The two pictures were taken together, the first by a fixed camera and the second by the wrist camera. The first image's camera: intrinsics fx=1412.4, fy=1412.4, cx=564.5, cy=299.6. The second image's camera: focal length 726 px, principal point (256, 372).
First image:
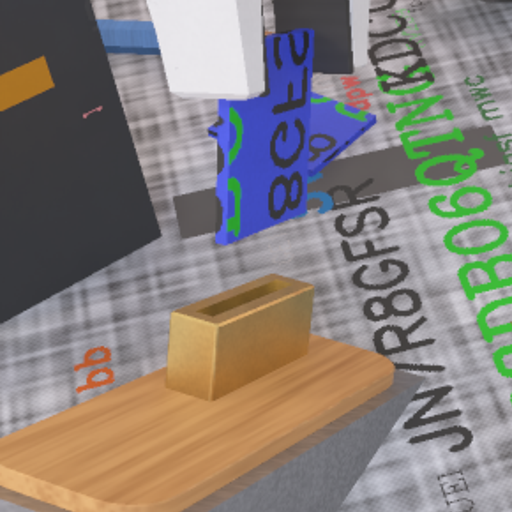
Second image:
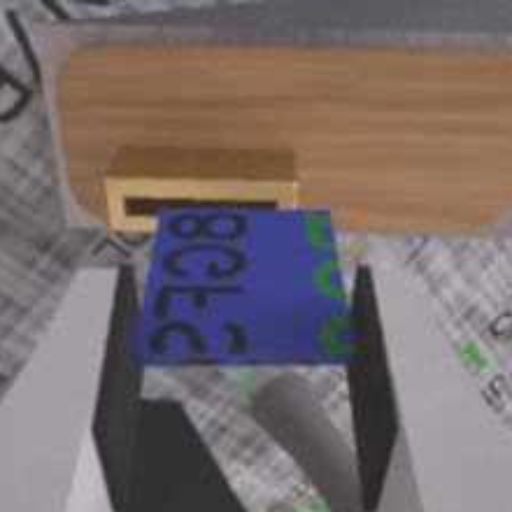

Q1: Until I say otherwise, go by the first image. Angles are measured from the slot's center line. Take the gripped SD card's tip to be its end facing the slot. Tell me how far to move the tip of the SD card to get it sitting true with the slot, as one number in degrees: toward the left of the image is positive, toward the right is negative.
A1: 3°

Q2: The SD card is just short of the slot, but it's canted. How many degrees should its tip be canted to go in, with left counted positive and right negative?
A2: +3°

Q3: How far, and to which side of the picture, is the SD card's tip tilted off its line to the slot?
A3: 3° to the right

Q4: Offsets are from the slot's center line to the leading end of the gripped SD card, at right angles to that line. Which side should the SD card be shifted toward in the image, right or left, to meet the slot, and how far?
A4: Left, 1.7 mm

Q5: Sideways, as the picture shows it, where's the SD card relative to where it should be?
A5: Too far right

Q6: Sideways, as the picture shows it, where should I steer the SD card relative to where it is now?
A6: Further left

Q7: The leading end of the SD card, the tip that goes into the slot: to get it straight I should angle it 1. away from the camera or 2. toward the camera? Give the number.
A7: 2

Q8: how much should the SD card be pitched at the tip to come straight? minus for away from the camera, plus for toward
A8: +2°

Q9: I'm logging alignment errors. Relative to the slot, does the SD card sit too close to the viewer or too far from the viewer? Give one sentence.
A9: It sits too close to the viewer.

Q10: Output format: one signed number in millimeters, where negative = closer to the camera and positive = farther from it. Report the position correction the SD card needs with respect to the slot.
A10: 10.7

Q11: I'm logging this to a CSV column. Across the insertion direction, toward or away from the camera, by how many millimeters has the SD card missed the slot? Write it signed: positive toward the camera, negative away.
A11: 10.7
